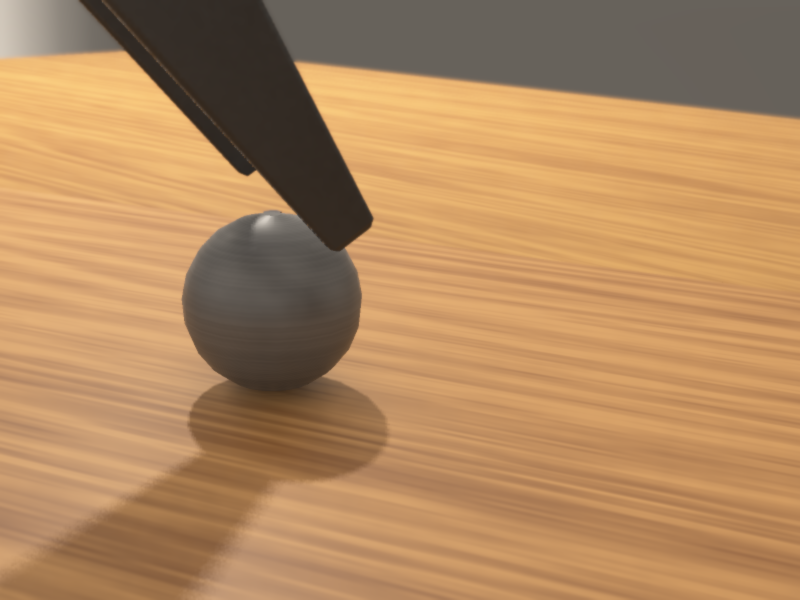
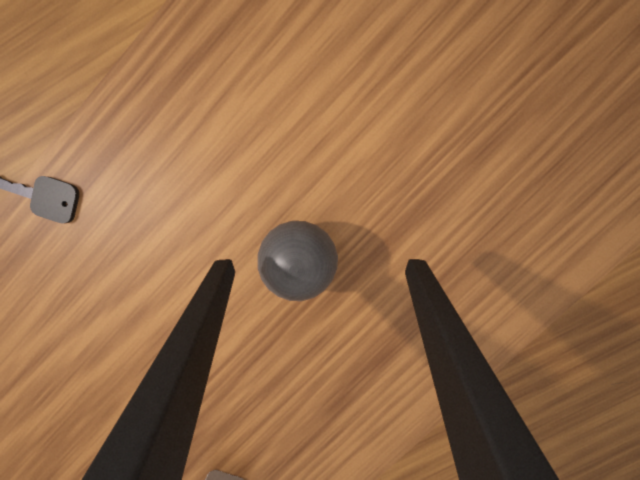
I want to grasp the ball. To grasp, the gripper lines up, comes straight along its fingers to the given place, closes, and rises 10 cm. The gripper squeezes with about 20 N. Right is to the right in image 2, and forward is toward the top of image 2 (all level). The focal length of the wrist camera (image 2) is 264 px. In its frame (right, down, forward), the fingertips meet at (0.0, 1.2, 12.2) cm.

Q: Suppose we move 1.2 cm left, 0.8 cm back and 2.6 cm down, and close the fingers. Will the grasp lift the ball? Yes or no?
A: Yes
